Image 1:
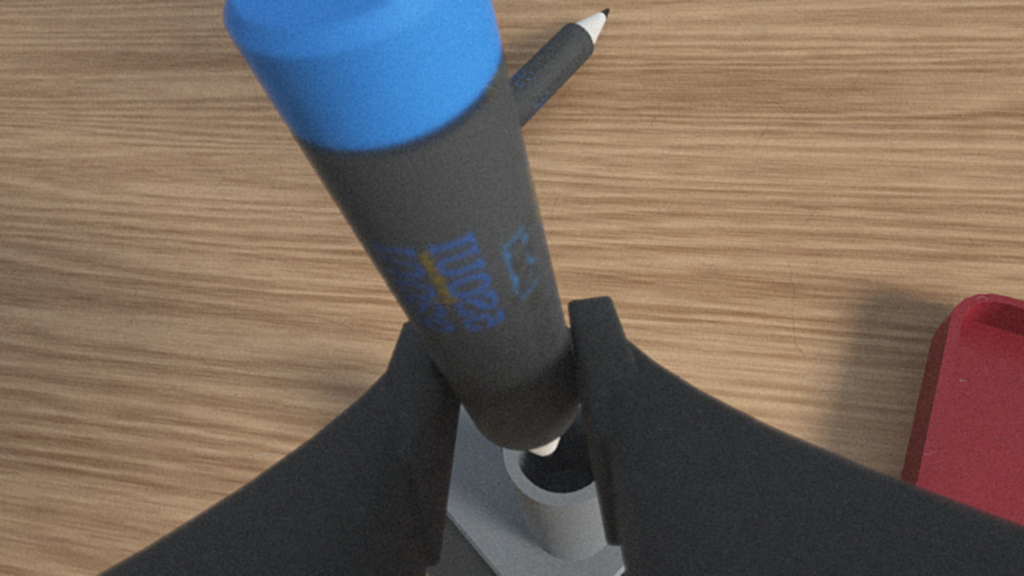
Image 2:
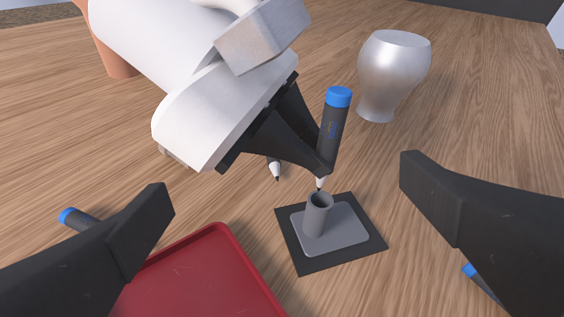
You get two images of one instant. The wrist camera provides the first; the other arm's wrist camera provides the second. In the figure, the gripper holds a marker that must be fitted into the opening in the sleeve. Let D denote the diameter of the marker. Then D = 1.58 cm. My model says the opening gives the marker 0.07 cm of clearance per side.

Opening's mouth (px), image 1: (561, 446)
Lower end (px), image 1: (548, 453)
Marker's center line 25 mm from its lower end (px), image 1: (523, 393)
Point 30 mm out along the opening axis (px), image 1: (550, 369)
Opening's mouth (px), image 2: (320, 199)
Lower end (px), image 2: (318, 191)
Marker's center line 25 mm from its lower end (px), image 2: (323, 167)
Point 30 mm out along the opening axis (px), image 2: (327, 174)
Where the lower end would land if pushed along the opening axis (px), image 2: (317, 196)
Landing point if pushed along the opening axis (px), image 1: (550, 467)
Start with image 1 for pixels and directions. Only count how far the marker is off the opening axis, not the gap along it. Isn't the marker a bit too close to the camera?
Yes
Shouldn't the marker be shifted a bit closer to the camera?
No
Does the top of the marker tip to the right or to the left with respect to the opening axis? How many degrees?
4 degrees left
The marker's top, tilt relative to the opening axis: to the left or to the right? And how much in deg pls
4 degrees left
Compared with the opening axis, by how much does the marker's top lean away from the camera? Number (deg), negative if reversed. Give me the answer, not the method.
-1
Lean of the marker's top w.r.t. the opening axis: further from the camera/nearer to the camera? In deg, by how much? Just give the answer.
1 degree nearer
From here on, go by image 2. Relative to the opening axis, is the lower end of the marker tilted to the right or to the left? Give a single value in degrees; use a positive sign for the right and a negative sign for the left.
1
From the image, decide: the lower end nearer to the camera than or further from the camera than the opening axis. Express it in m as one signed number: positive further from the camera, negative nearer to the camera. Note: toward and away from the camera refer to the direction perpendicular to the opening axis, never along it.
0.003
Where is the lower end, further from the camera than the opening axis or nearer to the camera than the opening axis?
Further
